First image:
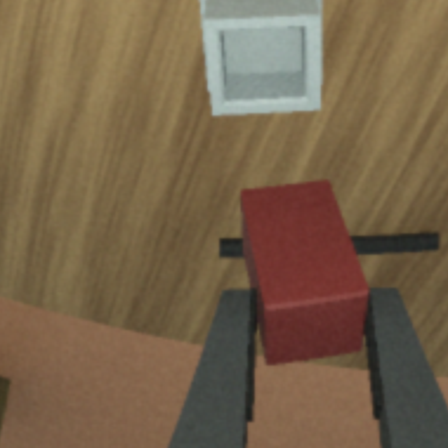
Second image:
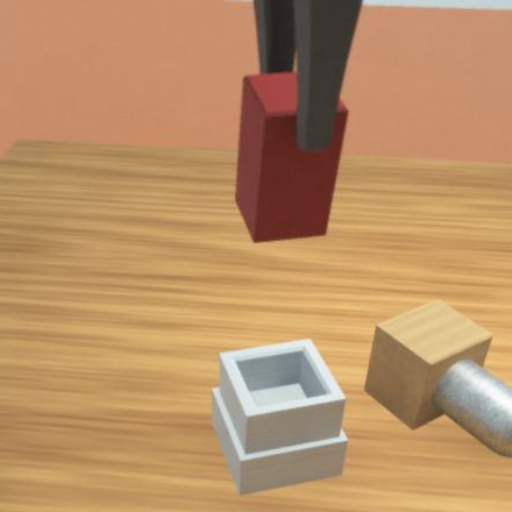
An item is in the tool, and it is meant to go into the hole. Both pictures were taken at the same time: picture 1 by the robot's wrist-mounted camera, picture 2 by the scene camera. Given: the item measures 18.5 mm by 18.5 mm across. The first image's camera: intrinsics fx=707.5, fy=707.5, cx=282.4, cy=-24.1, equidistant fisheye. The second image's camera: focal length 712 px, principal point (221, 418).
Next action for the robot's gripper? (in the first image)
Swing the item's rear end 7° to the left, pivoting on its tip. Shift the item 2.2 mm to the left and 4.5 mm nearer to the camera. Then push it straight in.
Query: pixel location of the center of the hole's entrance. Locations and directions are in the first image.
(264, 67)
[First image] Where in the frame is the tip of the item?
(284, 214)
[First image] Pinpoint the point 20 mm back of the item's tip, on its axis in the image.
(303, 283)
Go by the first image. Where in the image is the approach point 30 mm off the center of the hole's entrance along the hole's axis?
(268, 134)
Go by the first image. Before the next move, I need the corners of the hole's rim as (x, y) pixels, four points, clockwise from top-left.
(220, 33), (305, 29), (306, 99), (225, 103)
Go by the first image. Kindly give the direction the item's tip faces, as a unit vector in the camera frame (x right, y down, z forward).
[-0.18, -0.40, 0.90]
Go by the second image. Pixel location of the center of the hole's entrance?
(280, 375)
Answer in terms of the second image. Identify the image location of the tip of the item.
(279, 219)
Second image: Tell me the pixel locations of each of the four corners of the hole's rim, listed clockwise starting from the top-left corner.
(234, 358), (302, 347), (328, 392), (255, 404)
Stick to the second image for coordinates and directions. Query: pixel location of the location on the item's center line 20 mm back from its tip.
(288, 144)
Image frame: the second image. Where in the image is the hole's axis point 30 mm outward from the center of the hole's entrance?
(286, 291)
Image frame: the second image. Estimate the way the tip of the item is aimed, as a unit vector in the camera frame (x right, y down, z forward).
[-0.04, 0.65, 0.76]
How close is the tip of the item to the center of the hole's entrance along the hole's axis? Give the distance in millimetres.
53.2 mm
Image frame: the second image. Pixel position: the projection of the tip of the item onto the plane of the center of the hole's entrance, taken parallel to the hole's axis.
(268, 382)
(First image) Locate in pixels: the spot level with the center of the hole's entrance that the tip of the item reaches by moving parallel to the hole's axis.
(273, 80)
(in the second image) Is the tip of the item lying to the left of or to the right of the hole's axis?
Left
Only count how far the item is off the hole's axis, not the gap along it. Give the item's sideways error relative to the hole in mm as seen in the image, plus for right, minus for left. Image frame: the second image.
-3.4 mm
